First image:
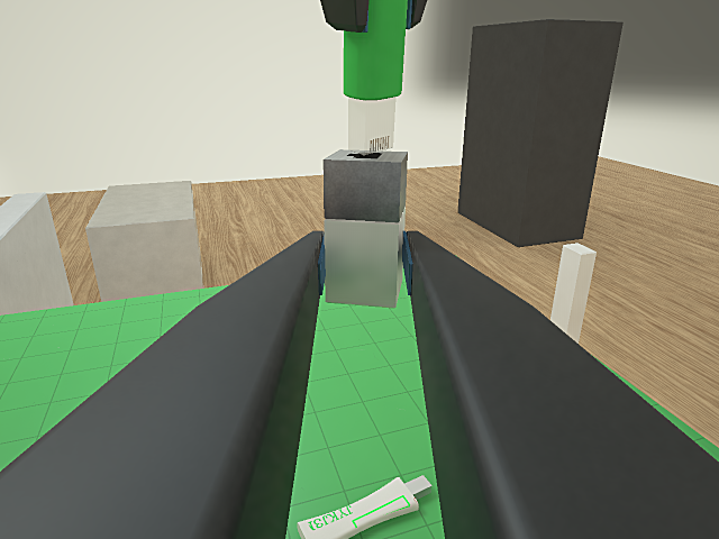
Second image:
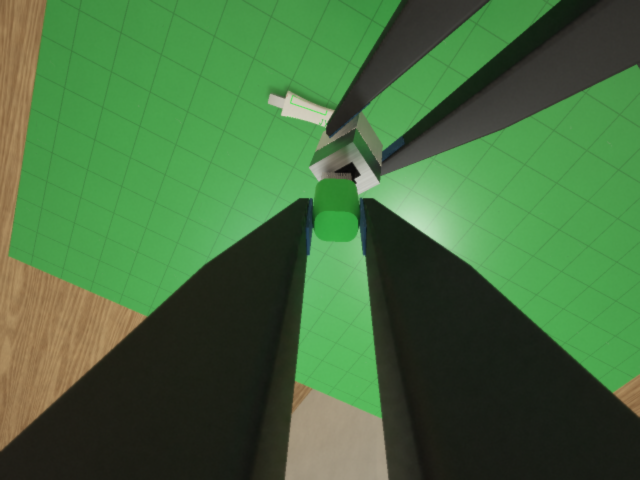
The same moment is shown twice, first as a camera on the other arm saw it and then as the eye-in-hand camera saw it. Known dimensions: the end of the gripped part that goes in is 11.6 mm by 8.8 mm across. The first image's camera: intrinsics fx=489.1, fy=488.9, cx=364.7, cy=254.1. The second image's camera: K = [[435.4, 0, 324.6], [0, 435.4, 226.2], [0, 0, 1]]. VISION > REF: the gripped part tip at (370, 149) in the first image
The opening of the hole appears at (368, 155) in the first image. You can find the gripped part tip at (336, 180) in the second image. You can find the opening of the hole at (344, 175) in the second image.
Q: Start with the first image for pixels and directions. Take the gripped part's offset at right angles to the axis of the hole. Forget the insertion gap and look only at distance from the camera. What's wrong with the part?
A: Too far from the camera.

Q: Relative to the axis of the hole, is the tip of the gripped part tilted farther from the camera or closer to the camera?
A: Farther

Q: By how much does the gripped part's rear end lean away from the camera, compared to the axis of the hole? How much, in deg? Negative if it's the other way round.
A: -10

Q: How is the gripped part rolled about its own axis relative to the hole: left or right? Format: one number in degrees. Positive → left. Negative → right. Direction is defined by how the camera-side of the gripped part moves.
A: +36

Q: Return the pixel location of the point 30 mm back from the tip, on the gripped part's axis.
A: (374, 34)

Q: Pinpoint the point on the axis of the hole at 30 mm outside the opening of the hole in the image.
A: (369, 38)

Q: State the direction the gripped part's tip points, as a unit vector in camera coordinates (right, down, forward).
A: [-0.03, 0.87, 0.49]

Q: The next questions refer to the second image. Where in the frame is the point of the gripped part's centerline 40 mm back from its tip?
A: (336, 221)

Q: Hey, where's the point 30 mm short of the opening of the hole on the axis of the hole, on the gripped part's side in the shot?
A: (335, 213)

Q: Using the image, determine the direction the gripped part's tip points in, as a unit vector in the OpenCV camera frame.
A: [0.02, -0.42, 0.91]

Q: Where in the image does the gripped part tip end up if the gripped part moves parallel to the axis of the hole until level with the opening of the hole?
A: (336, 179)

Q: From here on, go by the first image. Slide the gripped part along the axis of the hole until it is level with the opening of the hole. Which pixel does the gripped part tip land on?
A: (370, 153)
